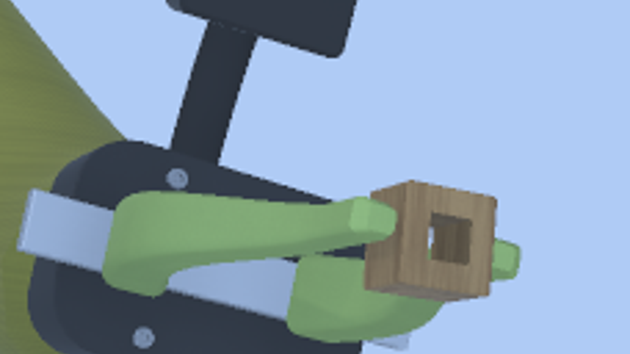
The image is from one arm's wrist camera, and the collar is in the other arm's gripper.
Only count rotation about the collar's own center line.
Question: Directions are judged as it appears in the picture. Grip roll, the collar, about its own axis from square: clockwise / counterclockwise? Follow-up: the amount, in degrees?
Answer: Counterclockwise, 7 degrees
